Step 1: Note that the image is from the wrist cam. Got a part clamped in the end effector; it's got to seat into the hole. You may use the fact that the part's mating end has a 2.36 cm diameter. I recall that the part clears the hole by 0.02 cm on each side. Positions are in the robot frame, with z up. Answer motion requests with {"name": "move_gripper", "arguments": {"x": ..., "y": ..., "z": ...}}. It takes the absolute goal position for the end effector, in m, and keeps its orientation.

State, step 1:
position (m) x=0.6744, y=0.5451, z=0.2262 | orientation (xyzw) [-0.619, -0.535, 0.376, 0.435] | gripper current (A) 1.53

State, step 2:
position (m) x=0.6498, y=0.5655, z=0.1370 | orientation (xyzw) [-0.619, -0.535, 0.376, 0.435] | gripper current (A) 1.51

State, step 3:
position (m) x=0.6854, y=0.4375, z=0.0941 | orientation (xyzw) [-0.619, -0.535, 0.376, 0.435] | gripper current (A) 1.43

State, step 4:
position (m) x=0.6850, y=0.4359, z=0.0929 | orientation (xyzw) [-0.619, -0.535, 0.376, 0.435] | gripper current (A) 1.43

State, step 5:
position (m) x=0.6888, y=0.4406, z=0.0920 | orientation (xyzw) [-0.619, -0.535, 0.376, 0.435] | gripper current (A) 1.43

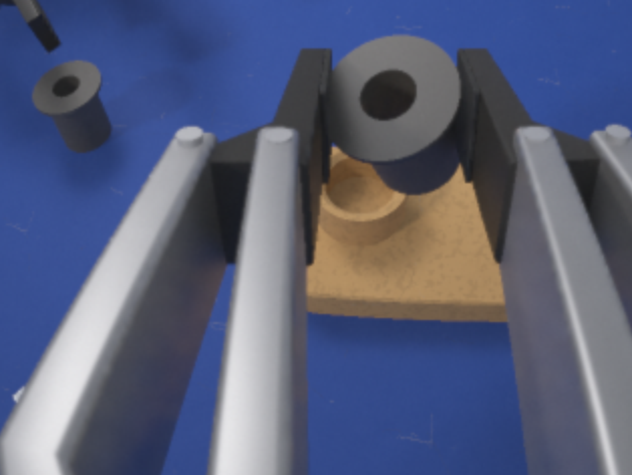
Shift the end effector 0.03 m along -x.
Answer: {"name": "move_gripper", "arguments": {"x": 0.6588, "y": 0.4406, "z": 0.0920}}
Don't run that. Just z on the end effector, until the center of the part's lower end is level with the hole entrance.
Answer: {"name": "move_gripper", "arguments": {"x": 0.6888, "y": 0.4406, "z": 0.0507}}
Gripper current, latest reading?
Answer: 1.43 A
